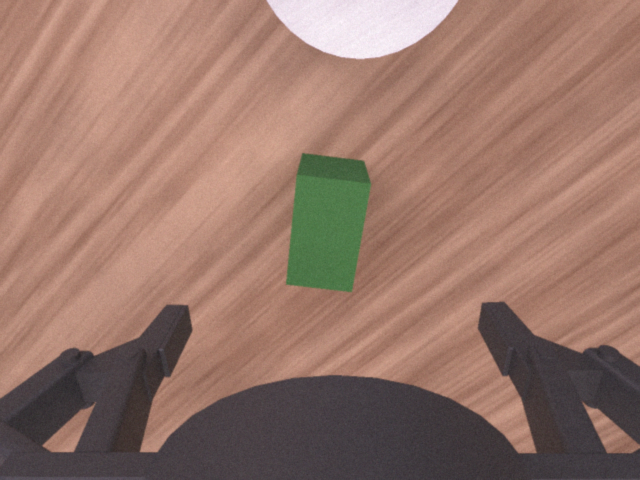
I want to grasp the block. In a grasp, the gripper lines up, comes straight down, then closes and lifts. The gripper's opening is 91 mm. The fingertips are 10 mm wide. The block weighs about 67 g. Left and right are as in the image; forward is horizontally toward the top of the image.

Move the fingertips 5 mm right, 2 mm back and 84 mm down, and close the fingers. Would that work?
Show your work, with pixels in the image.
Open fingertips: [251, 222] and [433, 220]
Their height above the table: 23 mm
Way in: clear.
The fingers overlap it by 18 mm from their tips.
Width at the pads: 33 mm
Once gripped, the pads press on it about 5° from head-on.
Weight: about 67 g
Center of mass: [326, 220], 1 mm horizontally from the middle of where it's gripped
The pads can hold that.
Answer: Yes.
